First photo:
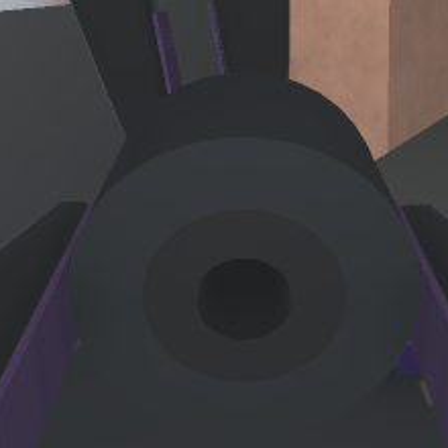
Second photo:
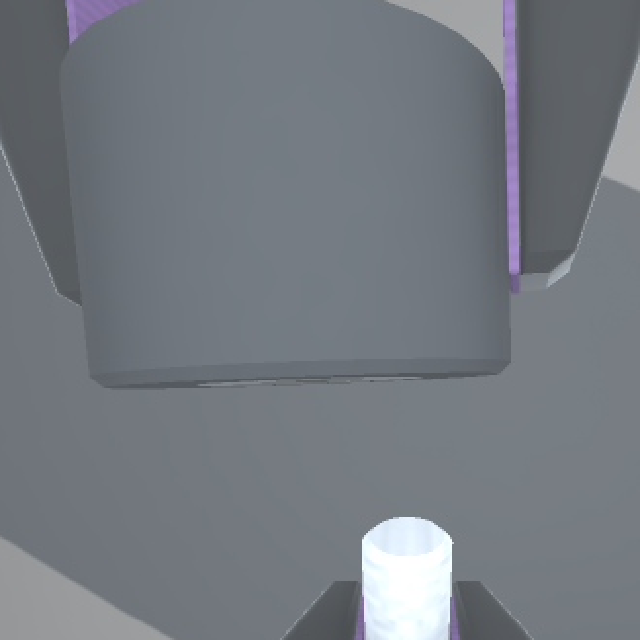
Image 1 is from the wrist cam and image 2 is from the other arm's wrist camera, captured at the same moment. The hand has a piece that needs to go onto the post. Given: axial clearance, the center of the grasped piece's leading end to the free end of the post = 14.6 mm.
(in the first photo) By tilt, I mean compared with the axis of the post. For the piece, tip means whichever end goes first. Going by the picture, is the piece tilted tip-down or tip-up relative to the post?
tip-up
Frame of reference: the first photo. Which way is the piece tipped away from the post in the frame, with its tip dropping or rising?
rising
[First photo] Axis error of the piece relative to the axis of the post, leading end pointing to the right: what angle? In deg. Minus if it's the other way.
-5
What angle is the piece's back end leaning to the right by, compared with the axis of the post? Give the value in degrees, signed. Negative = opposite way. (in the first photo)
5
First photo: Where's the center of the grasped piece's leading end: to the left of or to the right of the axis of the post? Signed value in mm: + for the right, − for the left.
7.7
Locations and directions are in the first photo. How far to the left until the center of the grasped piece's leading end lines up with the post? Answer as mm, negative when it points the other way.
7.7
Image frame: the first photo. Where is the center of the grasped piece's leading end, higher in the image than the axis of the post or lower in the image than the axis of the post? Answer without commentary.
higher
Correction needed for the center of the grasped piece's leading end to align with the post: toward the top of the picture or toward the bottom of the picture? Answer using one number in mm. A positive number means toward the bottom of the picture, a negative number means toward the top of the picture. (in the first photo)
0.9
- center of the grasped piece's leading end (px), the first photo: (244, 195)
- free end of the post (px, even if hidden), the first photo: (202, 181)
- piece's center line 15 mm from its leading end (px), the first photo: (244, 268)
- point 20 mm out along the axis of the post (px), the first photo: (173, 211)
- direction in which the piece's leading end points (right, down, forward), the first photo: [0.01, -0.30, 0.95]
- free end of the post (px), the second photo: (407, 535)
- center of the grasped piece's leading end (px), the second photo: (312, 381)
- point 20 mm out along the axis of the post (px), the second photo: (407, 316)
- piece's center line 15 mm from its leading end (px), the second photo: (301, 191)
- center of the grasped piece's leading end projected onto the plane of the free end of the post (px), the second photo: (323, 533)
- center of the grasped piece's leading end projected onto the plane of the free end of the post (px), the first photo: (254, 175)
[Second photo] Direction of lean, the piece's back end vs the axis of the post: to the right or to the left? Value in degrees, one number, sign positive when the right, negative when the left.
-1
